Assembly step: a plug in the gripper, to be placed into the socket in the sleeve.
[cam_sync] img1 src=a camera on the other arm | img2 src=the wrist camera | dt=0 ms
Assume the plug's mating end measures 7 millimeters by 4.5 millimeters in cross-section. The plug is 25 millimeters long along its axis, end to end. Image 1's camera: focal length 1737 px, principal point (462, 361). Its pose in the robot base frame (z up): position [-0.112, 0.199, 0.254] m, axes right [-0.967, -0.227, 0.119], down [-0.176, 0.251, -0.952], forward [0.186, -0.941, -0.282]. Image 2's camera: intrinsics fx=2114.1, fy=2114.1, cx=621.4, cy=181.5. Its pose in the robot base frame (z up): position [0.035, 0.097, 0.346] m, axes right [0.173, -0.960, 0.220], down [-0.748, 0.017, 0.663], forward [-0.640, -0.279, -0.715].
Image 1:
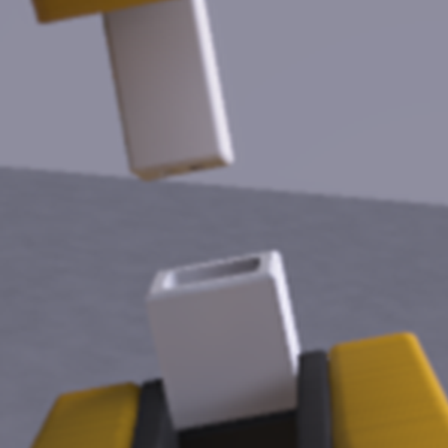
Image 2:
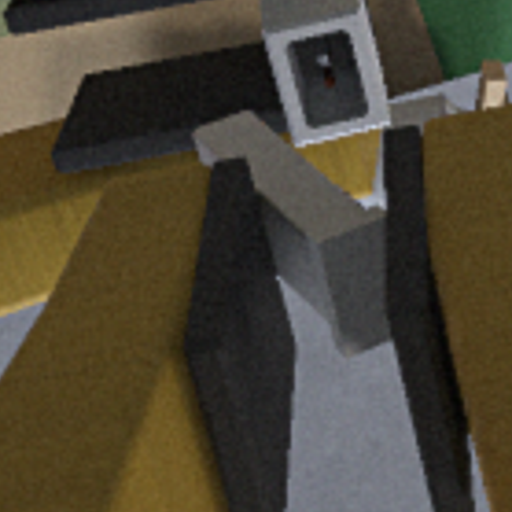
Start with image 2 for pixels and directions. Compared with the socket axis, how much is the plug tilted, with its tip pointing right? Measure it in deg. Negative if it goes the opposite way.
-19.7
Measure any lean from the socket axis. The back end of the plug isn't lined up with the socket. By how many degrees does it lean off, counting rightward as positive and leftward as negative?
+19.7°
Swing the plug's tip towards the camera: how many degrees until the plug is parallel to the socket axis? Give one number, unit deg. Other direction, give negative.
4.2
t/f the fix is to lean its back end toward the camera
false
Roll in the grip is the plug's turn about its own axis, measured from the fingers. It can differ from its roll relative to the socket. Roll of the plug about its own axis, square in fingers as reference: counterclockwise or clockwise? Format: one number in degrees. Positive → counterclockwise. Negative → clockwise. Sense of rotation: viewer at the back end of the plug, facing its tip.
0.2
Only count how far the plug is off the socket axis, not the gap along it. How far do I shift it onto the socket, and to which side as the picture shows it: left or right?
7.5 mm to the right
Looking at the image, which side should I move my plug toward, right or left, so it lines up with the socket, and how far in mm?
Right, 7.5 mm
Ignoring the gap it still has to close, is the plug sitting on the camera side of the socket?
No
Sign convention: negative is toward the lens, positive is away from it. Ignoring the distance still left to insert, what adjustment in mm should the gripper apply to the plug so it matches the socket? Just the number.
-1.8
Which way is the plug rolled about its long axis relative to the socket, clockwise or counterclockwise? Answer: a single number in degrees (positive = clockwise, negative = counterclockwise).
1.5
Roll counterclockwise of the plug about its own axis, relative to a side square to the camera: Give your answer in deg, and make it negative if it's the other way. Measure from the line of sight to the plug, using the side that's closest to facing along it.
-29.0
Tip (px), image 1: (182, 170)
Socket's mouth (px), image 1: (212, 272)
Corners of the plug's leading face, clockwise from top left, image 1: (128, 174), (225, 156), (234, 165), (141, 183)
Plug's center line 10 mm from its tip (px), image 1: (158, 35)
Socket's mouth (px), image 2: (327, 79)
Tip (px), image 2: (231, 161)
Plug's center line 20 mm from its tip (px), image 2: (338, 259)
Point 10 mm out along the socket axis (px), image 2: (334, 134)
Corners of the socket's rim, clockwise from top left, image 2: (283, 43), (348, 27), (371, 115), (307, 130)
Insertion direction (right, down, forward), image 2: [-0.17, -0.44, 0.88]
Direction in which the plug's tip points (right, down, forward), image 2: [-0.49, -0.33, 0.81]
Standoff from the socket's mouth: 9.7 mm
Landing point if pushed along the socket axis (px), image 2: (230, 106)
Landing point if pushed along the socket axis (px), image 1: (210, 296)
